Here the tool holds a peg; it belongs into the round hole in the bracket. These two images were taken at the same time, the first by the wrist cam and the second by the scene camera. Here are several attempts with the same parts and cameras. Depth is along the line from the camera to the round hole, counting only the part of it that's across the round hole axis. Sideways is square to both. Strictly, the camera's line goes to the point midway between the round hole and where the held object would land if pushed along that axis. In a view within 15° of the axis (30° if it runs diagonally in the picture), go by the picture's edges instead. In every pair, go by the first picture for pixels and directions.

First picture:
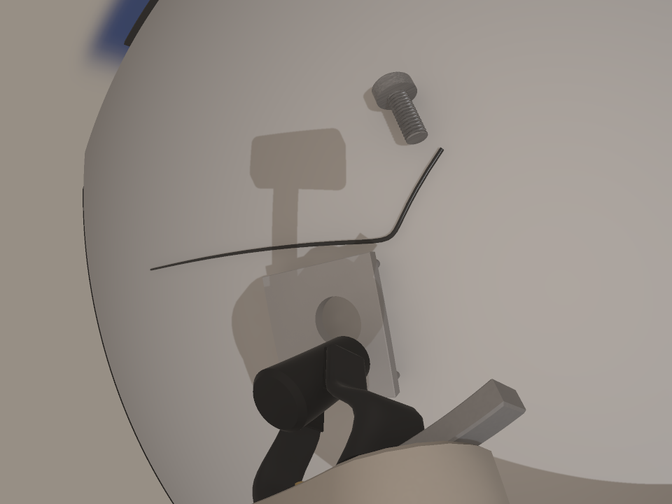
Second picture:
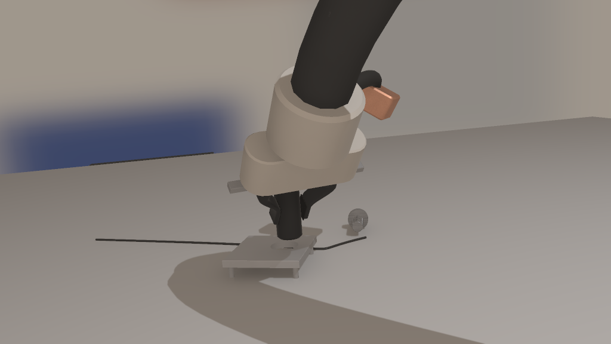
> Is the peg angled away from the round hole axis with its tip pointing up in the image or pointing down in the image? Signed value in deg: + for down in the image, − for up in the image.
1
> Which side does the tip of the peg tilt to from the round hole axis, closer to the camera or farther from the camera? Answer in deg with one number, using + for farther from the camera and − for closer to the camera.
1
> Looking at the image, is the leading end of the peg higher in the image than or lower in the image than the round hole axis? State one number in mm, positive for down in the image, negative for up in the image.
19

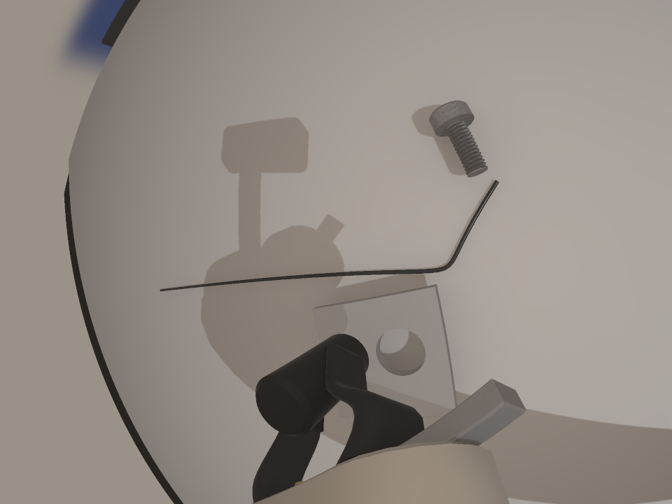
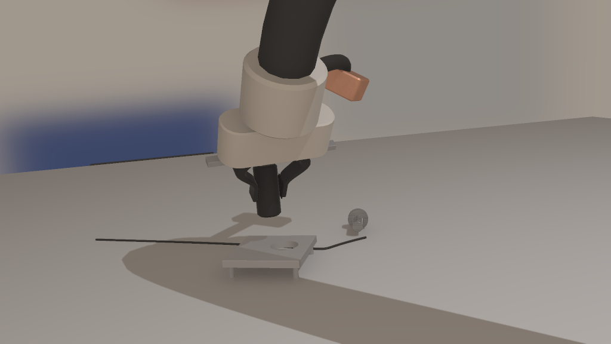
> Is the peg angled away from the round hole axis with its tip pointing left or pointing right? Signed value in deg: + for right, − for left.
0
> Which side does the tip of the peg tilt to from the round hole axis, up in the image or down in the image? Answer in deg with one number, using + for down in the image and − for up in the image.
0
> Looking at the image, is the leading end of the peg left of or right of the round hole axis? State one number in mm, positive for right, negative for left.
-18

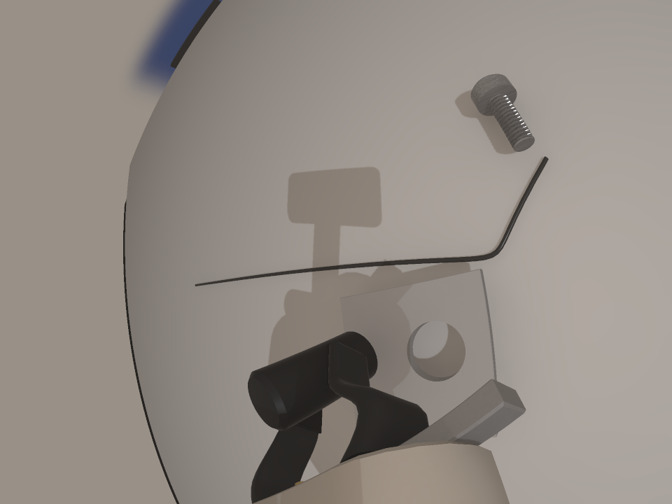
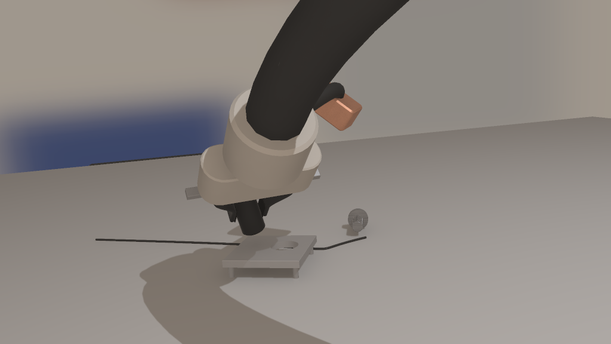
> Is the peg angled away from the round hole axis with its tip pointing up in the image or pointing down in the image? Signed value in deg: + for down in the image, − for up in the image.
-8
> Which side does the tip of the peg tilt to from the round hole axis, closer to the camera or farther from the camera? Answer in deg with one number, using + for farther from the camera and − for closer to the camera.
-12
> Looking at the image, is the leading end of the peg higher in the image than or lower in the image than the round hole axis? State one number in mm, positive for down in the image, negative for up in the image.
-12
